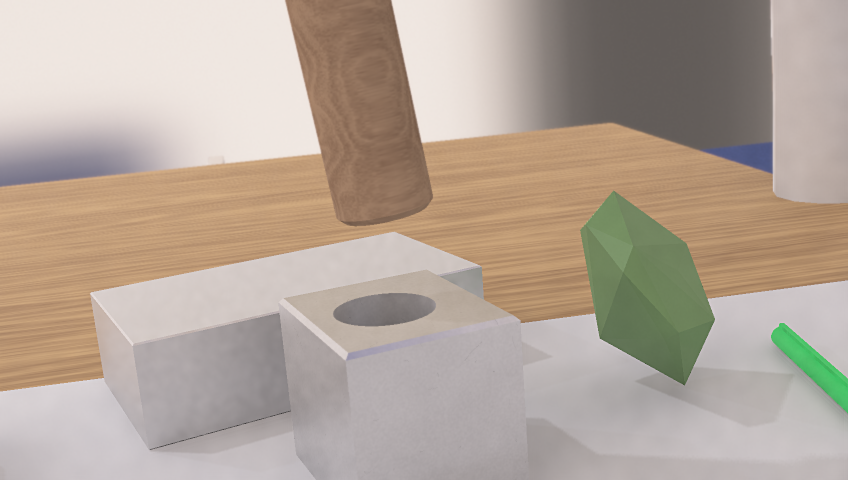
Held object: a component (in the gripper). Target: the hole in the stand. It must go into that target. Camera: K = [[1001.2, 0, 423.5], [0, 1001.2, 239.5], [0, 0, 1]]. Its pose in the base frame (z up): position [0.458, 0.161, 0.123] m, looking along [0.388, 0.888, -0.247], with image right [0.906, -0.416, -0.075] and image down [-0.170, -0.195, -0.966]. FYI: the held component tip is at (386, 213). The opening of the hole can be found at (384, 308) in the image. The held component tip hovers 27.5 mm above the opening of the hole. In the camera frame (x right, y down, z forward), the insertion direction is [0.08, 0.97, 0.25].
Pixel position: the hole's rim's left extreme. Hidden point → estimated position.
(332, 313)
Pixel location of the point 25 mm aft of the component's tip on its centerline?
(367, 128)
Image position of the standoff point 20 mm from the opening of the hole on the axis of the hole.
(378, 242)
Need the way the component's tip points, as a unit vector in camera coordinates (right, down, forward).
[0.21, 0.95, 0.23]
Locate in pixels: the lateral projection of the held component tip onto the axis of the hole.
(376, 216)
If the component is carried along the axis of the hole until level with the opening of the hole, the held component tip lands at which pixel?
(394, 304)
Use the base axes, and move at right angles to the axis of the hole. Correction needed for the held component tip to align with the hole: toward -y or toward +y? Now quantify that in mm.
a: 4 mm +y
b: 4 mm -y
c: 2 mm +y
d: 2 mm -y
d
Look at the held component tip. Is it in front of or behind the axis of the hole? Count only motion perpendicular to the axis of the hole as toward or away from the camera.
behind
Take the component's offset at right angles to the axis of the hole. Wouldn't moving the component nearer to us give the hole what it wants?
Yes
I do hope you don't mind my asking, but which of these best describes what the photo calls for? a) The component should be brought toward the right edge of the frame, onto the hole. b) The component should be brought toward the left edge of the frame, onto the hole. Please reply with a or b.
b
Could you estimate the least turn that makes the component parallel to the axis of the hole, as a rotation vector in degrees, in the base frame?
[4, 7, 0]
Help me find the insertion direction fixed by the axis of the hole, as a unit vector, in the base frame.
[0.00, 0.00, -1.00]
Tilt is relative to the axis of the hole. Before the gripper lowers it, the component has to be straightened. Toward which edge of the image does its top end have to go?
Right
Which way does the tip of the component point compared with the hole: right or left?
Right
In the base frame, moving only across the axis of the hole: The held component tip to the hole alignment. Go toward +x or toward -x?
-x
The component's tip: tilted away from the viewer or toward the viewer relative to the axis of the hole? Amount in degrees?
1 degree toward
